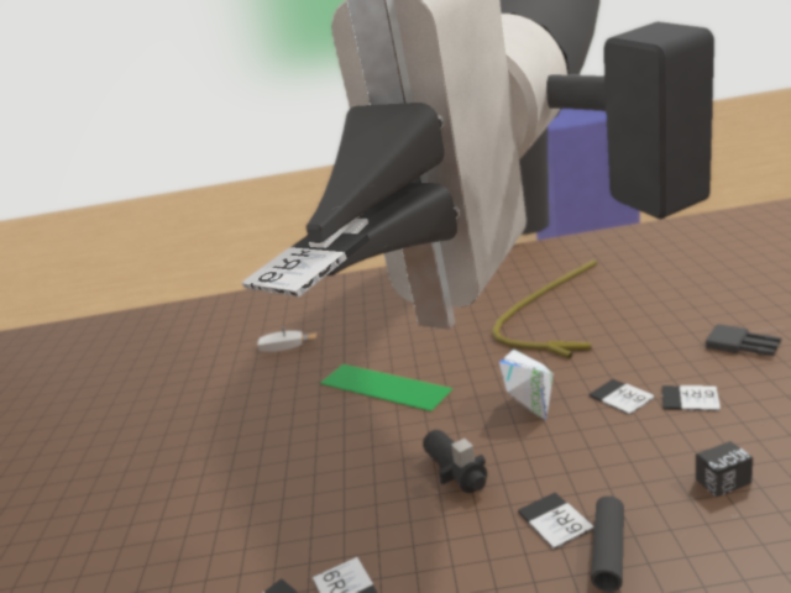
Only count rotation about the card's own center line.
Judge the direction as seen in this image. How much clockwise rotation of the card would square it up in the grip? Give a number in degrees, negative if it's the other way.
5
